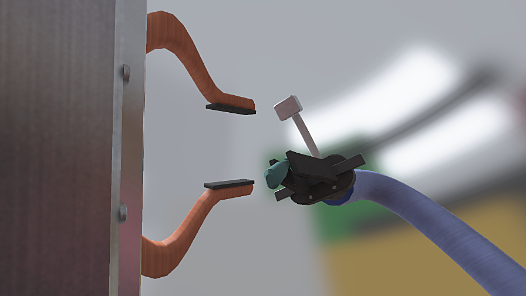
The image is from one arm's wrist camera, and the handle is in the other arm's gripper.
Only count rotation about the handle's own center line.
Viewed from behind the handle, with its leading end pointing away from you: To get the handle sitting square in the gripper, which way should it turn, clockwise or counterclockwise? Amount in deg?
clockwise, 10.9°

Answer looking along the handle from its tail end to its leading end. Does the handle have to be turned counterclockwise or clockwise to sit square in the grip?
clockwise

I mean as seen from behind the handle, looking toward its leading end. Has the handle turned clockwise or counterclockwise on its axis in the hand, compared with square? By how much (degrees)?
counterclockwise, 10.9°
